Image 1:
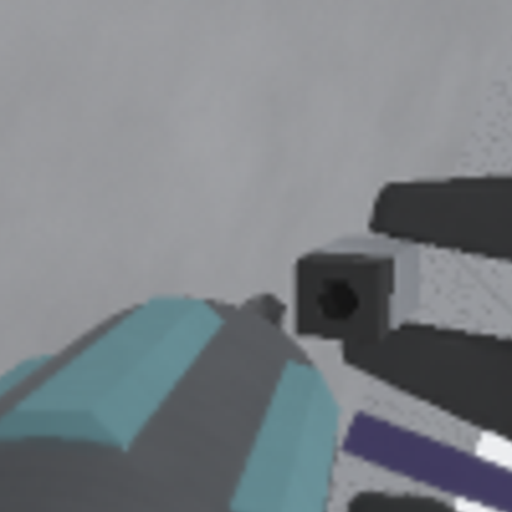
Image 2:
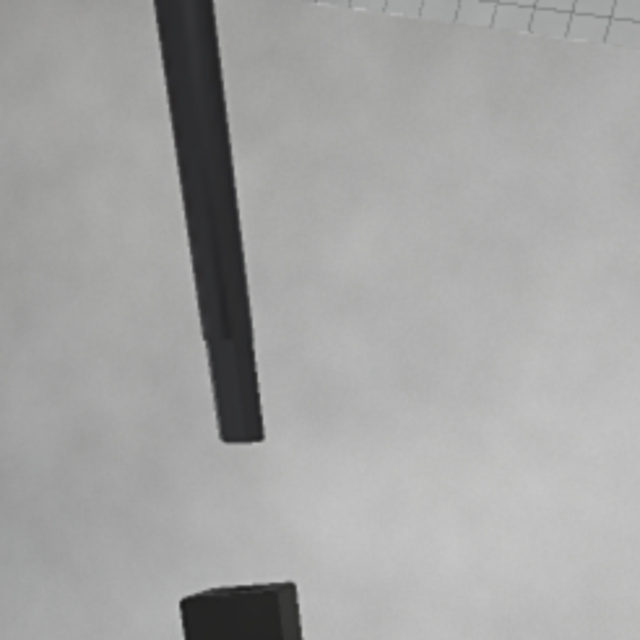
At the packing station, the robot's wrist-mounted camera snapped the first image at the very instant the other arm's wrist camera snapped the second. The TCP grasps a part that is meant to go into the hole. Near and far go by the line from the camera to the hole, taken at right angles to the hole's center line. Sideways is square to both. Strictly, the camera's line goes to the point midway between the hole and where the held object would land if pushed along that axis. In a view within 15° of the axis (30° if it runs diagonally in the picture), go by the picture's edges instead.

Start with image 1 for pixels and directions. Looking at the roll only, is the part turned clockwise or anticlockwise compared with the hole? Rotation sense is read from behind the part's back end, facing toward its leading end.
Anticlockwise
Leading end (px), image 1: [264, 313]
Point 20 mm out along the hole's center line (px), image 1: [285, 334]
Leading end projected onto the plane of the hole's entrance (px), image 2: [260, 584]
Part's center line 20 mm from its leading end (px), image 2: [213, 227]
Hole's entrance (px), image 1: [336, 301]
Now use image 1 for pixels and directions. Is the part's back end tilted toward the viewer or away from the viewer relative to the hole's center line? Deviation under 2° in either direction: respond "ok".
Toward
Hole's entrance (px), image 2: [241, 588]
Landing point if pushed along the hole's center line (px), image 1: [305, 290]
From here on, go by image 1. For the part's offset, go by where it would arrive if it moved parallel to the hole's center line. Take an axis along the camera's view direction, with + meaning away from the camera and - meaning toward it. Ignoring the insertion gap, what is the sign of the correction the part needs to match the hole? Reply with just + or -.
-
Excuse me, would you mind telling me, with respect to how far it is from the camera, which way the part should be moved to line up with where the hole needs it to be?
Nearer the camera
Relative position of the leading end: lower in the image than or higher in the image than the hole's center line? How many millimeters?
3.0 mm higher
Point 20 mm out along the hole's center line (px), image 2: [216, 390]
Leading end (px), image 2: [242, 441]
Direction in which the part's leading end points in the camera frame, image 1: [-0.16, -0.10, 0.98]
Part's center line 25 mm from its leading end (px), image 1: [239, 355]
